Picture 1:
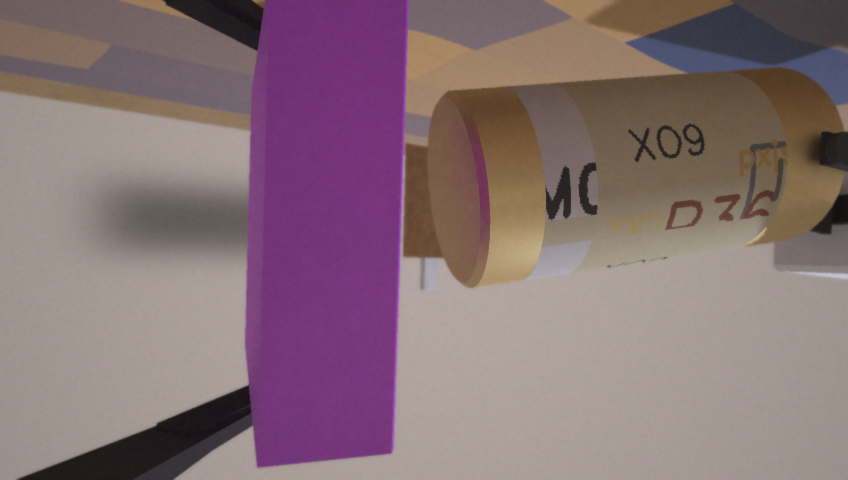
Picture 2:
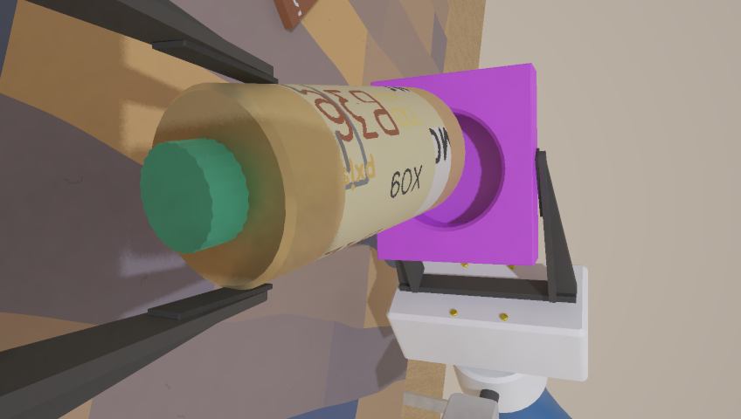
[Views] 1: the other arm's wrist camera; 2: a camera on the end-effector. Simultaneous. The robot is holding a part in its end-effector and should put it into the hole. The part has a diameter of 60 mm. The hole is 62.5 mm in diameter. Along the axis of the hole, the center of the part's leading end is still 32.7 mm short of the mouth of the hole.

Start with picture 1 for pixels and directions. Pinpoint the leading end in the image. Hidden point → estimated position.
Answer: [450, 191]
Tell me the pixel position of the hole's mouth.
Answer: [349, 210]
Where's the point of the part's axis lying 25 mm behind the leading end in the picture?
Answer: [526, 183]
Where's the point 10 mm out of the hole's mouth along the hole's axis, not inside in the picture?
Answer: [385, 211]
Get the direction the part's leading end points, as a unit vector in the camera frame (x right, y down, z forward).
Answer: [-0.97, 0.13, -0.21]
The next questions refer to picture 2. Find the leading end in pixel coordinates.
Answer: [407, 151]
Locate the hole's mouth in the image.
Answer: [441, 170]
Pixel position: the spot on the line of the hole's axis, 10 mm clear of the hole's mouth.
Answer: [436, 170]
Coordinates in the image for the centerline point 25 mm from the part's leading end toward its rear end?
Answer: [380, 156]
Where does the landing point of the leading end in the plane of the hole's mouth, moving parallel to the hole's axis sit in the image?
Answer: [428, 152]
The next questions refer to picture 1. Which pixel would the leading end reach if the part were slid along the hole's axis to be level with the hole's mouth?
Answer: [343, 185]
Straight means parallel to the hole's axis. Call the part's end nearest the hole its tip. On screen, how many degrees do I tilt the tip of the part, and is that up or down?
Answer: 9°, up
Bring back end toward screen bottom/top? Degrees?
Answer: Toward screen bottom, 9°
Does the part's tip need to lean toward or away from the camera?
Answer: It needs to lean toward the camera.
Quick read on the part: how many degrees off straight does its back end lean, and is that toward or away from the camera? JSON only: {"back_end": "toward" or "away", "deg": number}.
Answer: {"back_end": "toward", "deg": 6}
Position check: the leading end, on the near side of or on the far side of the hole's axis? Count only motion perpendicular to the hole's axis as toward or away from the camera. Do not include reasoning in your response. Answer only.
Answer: far side
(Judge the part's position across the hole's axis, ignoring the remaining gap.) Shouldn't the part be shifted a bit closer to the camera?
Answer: Yes
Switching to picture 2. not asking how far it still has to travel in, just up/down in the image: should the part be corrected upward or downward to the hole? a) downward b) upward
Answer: a
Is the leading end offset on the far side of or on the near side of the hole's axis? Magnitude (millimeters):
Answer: 7.7 mm to the far side
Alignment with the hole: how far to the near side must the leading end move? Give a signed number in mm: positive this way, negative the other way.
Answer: +7.7
